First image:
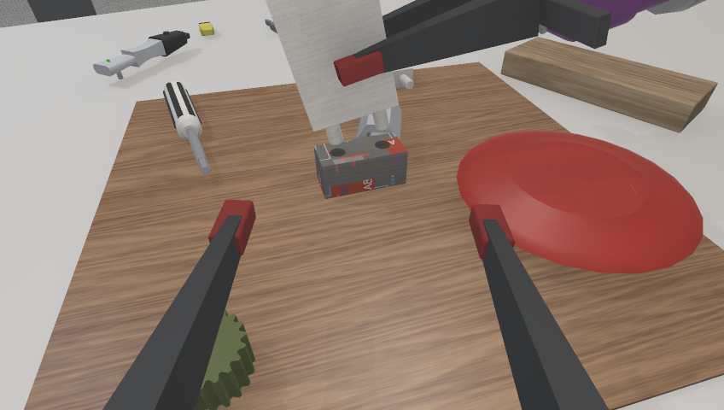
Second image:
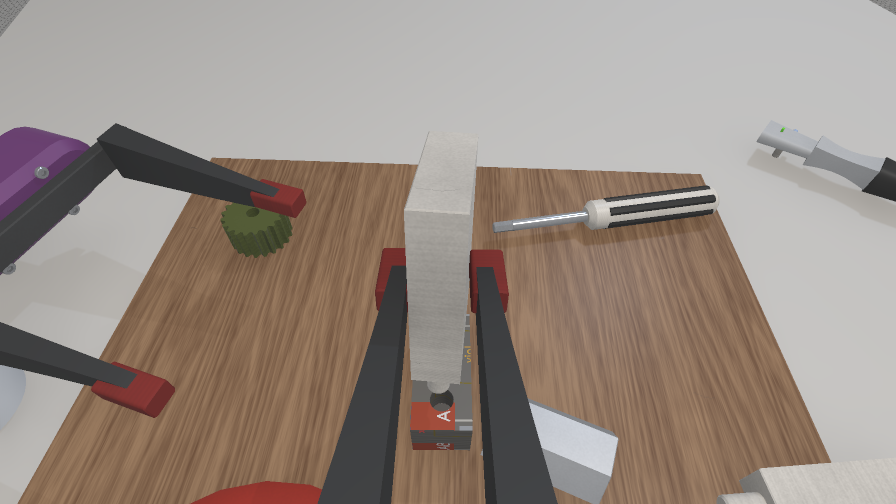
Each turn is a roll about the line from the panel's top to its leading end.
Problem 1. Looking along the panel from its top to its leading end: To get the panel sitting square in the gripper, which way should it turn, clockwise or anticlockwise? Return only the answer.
anticlockwise
